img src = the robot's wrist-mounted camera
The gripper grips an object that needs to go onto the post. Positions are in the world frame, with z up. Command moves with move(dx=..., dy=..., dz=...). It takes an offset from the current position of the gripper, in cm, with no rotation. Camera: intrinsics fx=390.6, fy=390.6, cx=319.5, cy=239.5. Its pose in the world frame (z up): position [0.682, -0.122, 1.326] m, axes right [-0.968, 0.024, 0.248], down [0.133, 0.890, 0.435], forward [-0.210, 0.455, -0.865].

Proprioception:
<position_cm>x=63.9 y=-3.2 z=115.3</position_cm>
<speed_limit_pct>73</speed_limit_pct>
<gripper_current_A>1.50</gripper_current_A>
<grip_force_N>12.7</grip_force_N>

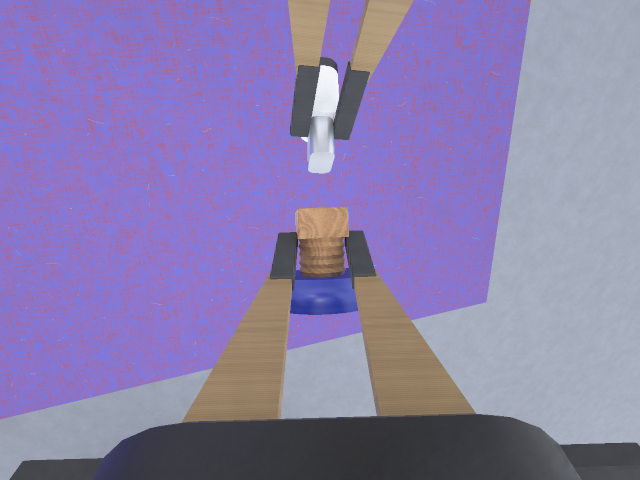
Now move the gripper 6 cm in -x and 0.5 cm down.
move(dx=-6.0, dy=0.0, dz=-0.5)
